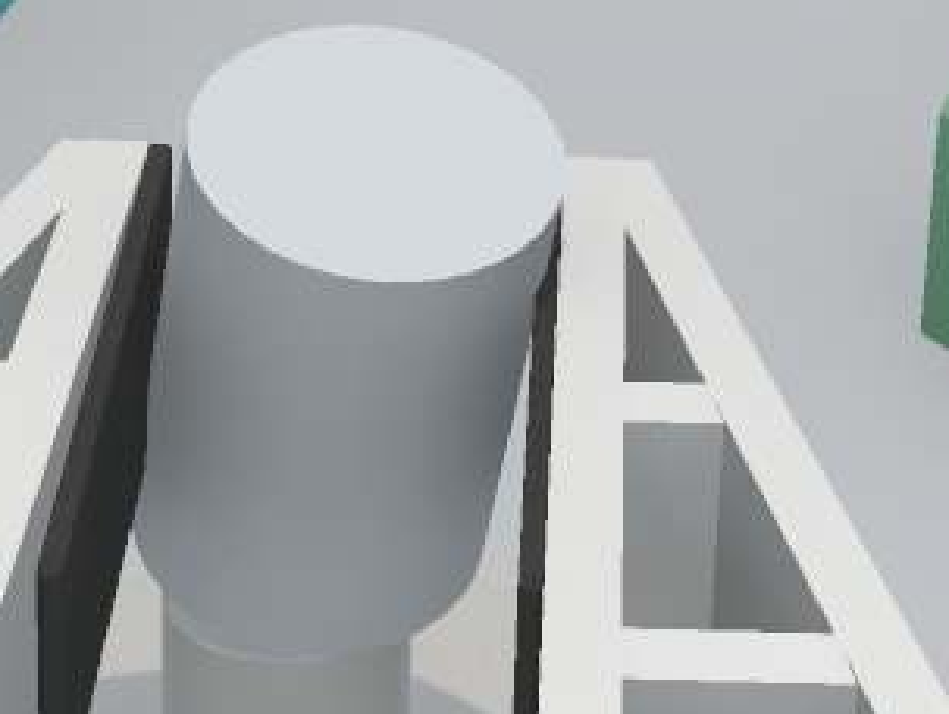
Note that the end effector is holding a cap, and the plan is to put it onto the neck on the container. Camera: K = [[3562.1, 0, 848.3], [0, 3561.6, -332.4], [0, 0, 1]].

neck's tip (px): (287, 581)
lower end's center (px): (309, 521)
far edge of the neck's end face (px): (289, 508)
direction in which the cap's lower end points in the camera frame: [-0.21, 0.82, 0.53]
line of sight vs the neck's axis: 54°
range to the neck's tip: 17.6 cm
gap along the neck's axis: 3.3 mm
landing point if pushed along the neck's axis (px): (308, 580)
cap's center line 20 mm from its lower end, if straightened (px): (314, 146)
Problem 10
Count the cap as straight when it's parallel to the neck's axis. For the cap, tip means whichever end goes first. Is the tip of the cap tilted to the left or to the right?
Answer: The tip is tilted to the left.
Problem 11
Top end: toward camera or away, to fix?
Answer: away
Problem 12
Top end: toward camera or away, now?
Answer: toward
